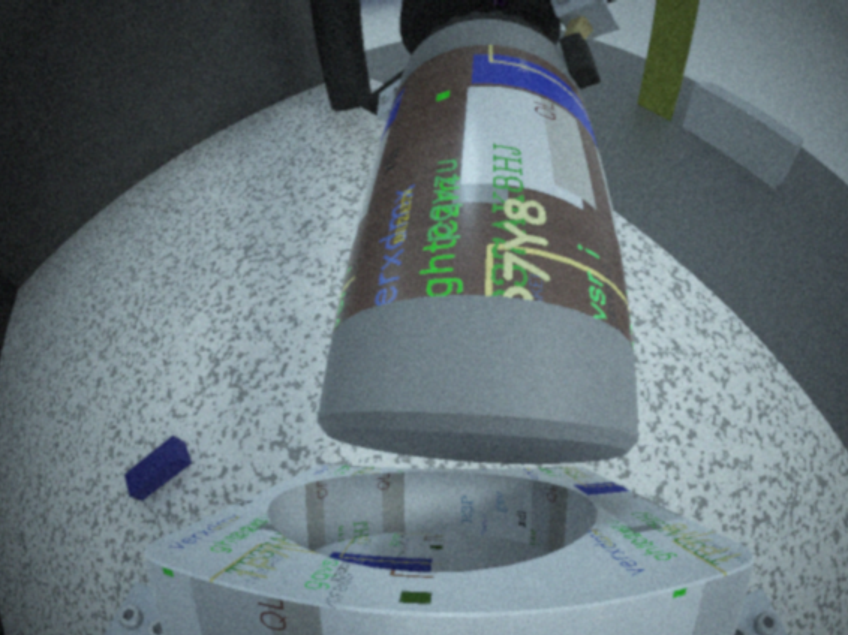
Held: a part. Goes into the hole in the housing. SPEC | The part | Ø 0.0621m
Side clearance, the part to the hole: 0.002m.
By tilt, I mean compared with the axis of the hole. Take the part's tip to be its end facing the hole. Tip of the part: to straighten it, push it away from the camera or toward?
Away

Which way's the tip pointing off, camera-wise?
Toward the camera.

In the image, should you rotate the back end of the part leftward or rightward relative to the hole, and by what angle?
Leftward, 4°

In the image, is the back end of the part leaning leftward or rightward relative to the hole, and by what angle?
Rightward, 4°

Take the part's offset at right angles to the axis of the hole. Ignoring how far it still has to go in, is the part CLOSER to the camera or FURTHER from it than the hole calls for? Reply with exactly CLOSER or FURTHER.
CLOSER

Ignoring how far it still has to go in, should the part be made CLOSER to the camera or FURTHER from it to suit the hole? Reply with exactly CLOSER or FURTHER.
FURTHER

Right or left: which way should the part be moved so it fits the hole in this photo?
left
